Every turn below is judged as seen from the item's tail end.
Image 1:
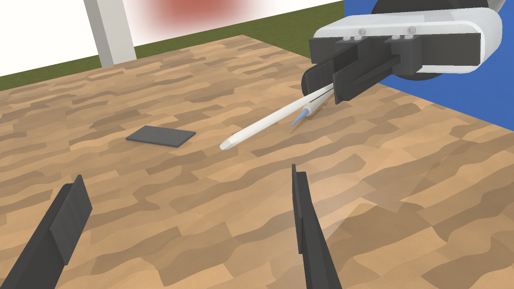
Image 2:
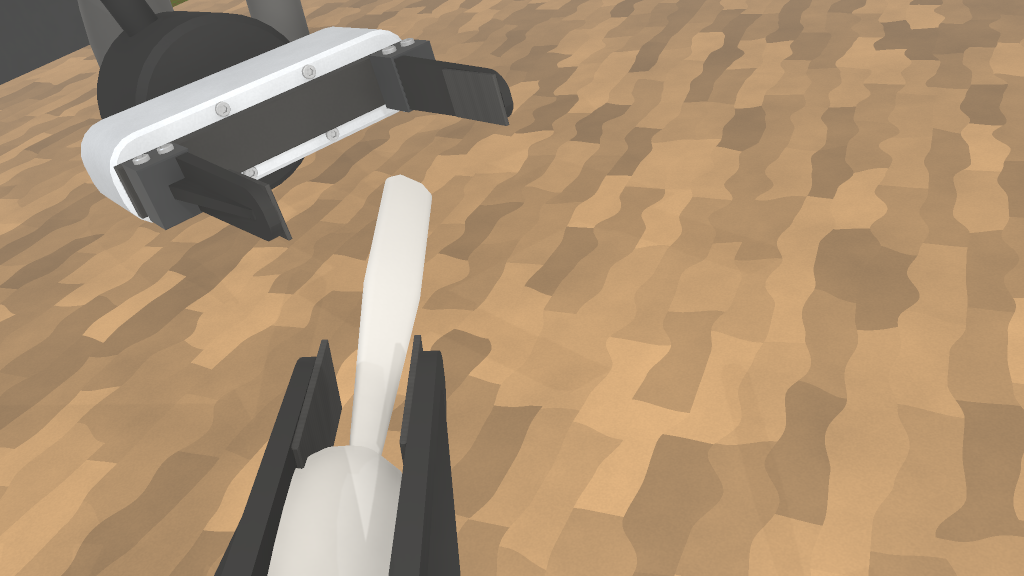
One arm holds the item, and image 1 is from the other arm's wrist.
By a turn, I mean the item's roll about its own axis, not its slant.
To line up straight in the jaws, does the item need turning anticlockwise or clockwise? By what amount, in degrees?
anticlockwise, 30.2°
